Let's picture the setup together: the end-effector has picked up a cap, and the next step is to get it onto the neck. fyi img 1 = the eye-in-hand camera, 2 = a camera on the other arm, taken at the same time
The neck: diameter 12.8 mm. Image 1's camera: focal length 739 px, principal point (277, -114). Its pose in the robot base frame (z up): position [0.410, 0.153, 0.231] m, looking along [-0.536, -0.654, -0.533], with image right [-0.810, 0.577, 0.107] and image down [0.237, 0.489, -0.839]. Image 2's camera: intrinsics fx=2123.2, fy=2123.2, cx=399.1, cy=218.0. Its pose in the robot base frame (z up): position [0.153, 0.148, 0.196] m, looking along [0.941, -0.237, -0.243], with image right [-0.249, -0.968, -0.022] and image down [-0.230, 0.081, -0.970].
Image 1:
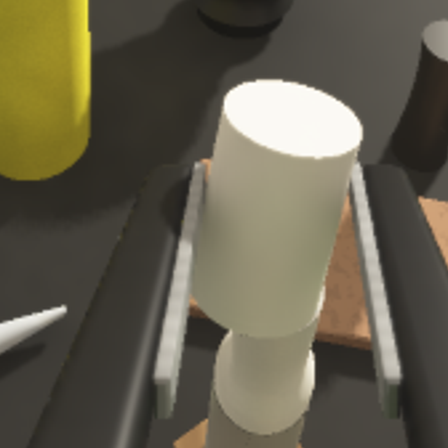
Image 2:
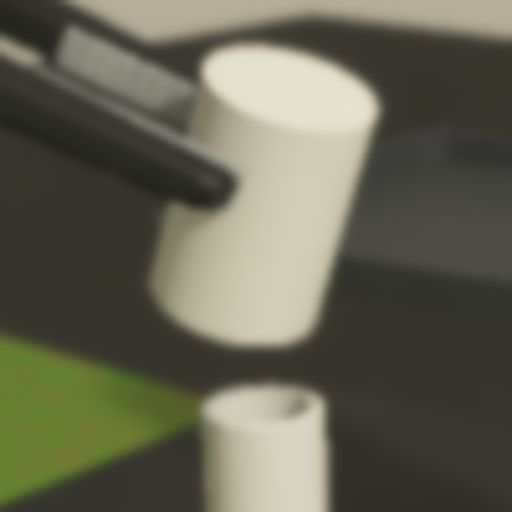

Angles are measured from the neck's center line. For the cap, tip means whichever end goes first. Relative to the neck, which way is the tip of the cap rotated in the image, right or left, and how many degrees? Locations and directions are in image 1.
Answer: Left, 3 degrees
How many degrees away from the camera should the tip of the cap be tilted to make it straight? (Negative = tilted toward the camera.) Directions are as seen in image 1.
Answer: 21°
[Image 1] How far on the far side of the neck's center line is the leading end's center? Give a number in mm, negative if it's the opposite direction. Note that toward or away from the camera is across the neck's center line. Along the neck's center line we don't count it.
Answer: -6
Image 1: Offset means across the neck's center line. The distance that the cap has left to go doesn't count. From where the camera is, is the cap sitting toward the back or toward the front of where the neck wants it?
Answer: front
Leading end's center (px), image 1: (253, 285)
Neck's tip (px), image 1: (281, 288)
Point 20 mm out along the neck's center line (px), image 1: (298, 207)
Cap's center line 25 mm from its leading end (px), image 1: (291, 121)
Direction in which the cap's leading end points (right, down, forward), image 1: [-0.20, 0.96, 0.20]
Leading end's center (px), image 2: (232, 299)
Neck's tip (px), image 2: (262, 406)
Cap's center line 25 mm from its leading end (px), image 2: (288, 96)
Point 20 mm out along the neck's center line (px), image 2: (255, 224)
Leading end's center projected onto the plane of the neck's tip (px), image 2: (236, 387)
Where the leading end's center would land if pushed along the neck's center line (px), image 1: (247, 323)
